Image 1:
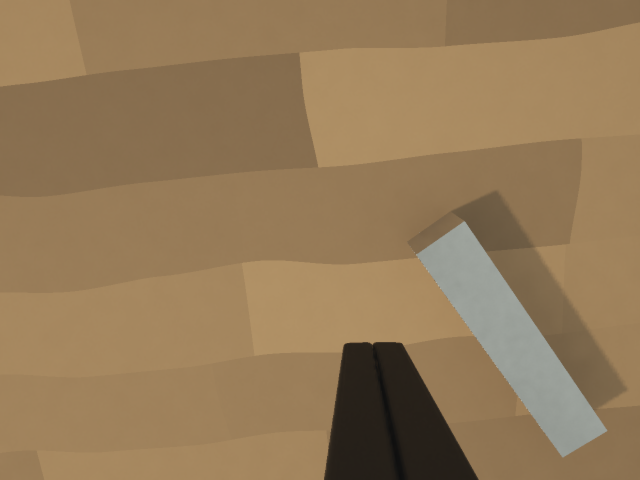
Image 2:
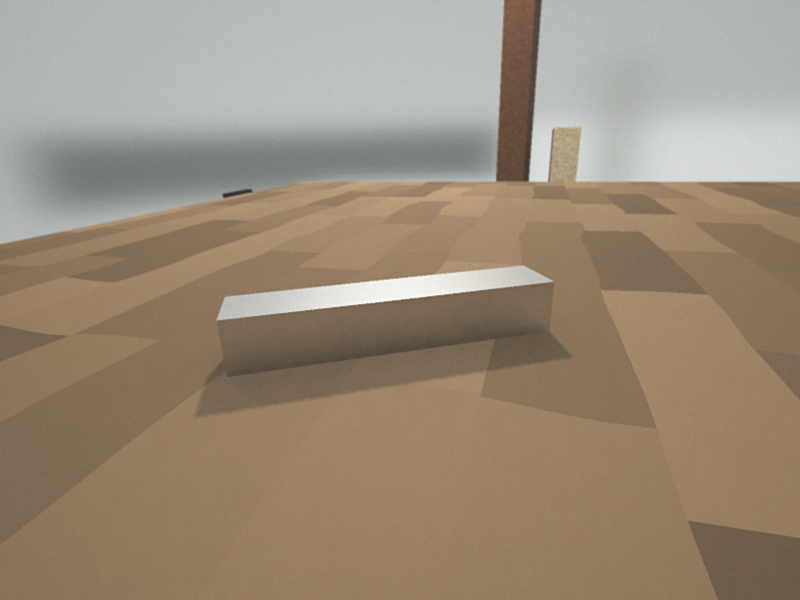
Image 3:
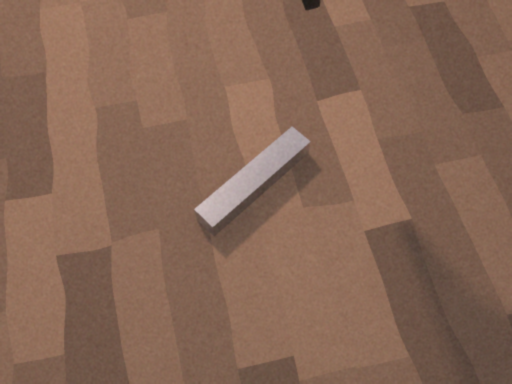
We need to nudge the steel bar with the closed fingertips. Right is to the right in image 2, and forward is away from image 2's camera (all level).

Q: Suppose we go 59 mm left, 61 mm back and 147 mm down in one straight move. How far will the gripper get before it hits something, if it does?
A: About 139 mm
